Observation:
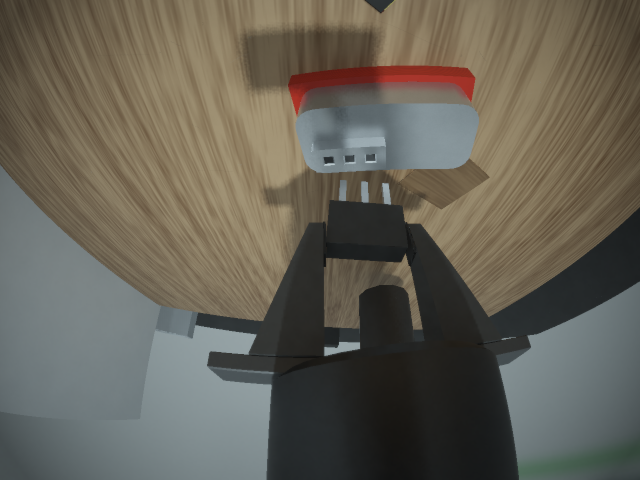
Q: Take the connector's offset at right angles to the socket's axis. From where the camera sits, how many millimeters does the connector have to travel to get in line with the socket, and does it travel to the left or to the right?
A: 8.0 mm, to the left
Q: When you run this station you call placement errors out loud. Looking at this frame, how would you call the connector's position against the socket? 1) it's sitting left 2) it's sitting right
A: 2
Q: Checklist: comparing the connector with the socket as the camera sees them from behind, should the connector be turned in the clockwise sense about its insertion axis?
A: No
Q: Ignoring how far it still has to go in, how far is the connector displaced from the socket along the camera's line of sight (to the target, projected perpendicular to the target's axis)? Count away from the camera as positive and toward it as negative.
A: +9.7 mm
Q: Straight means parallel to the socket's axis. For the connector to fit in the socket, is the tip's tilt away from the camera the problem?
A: Yes
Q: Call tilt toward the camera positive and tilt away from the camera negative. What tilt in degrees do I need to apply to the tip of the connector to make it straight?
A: +5.7°
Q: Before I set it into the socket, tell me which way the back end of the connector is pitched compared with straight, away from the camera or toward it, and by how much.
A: Toward the camera by 5.7°
